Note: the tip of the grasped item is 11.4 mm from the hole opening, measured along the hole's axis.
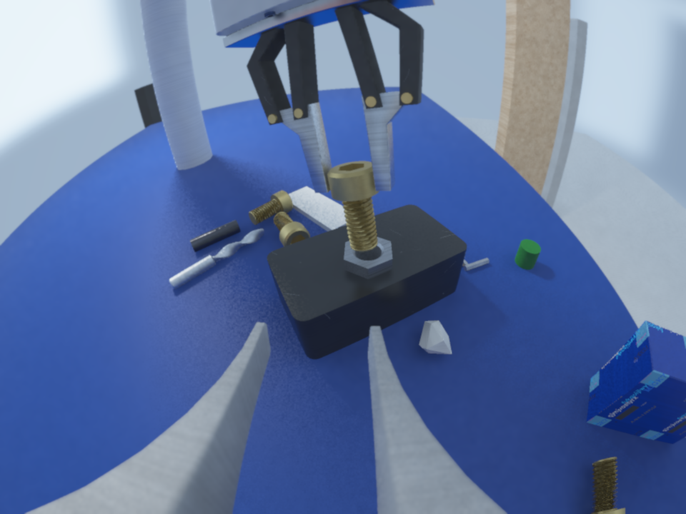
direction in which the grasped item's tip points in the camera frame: [0.17, 0.84, 0.52]

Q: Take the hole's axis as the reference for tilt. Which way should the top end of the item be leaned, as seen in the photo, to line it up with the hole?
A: Right

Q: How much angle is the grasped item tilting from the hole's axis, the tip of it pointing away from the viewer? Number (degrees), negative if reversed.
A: -9
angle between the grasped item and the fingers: 0°
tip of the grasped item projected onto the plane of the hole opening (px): (364, 260)
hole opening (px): (368, 250)
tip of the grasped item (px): (364, 244)

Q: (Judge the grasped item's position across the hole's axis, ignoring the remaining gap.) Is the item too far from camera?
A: No

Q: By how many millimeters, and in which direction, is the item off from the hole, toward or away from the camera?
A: 8.9 mm toward the camera
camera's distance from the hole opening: 17.7 cm
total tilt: 10°
